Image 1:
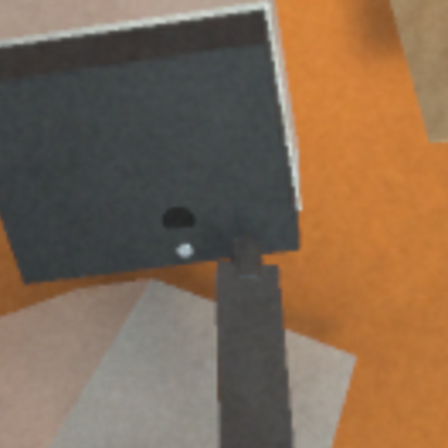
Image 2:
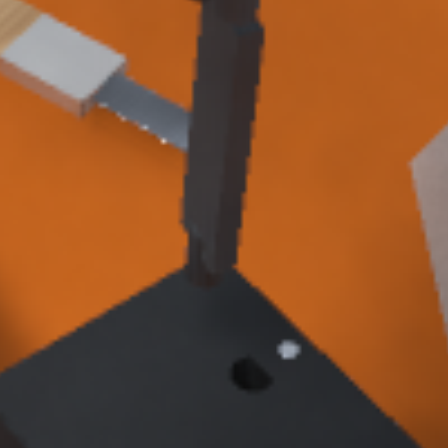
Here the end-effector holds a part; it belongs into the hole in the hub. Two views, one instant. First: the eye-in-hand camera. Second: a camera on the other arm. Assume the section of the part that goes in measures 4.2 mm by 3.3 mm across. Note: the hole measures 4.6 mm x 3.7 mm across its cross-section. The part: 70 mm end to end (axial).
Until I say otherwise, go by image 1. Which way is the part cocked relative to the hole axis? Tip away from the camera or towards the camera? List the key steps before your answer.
If it were straight, the part would be seen about 39° from end-on
It's seen about 40° from end-on
Its tail end leans 40 - 39 = 1° away from the camera, so its tip points towards the camera
Answer: Towards

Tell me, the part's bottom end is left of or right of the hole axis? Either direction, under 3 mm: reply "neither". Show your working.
Tip at [245, 247], hole at [178, 220]
Gap along the axis ≈ 7.2 mm
Pushed straight in, it lands at [245, 215]
Its miss has a component of 66.9 px right
Scale that way ≈ 7.22 px/mm
Offset = 66.9 / 7.22 = 9.3 mm
Answer: Right

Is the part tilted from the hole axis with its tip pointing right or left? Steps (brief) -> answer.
Tip at [245, 247]
30 mm back along its center line: [254, 418]
If it were straight, that would be at [246, 412]
The difference has a component of 8.6 px right
At about 8.77 px/mm, that's 8.6 / 8.77 = 1.0 mm
Its tail end leans asin(1.0 / 30) = 2° that way, so its tip points left
Answer: Left

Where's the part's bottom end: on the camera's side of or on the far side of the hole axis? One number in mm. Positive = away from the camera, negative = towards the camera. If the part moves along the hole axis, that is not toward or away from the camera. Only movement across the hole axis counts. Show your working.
Image 1: tip at [245, 247], hole at [178, 220]
Image 2: tip at [204, 274], hole at [252, 374]
Let g be the gap along the axis, d the offset away from image 1's camera, and s the offset to the right in image 1
s ≈ 9.3 mm
In image 1 it looks 3.0 mm out along the axis: 0.61 g + 0.79 d - 0.04 s = 3.0
In image 2 it looks -6.3 mm across the axis (right is positive): 0.82 d - 0.57 s = -6.3
Solving: g = 7.1 mm, d = -1.2 mm
Answer: -1.2

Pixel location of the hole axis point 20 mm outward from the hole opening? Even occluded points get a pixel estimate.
[171, 316]

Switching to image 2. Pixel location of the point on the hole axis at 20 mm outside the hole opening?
[266, 256]

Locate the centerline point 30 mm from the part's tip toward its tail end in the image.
[226, 73]

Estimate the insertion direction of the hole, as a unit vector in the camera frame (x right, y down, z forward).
[0.08, 0.68, 0.72]

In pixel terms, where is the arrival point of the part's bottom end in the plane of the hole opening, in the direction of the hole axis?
[200, 315]

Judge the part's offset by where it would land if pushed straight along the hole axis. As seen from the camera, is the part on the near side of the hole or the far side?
far

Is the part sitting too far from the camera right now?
Yes
